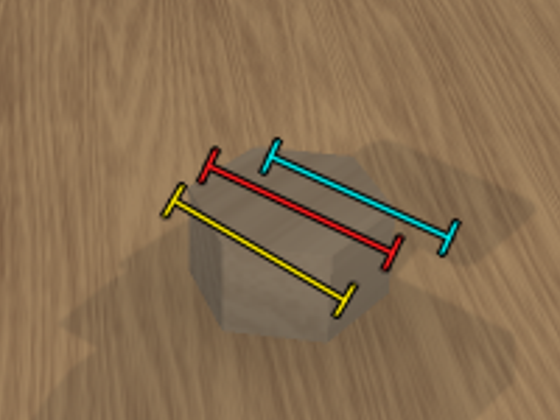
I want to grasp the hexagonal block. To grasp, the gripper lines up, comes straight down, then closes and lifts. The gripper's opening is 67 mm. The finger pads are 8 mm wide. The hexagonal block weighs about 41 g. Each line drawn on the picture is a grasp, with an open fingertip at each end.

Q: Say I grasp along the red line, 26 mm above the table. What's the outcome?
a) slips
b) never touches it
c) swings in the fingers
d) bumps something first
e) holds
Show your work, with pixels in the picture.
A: Open fingertips: [208, 165] and [392, 253]
Way in: clear.
The fingers overlap it by 3 mm from their tips.
Width at the pads: 50 mm
Once gripped, the pads press on it head-on.
Weight: about 41 g
Center of mass: [289, 241], 1 mm horizontally from the middle of where it's gripped
The pads can hold that.
Answer: e
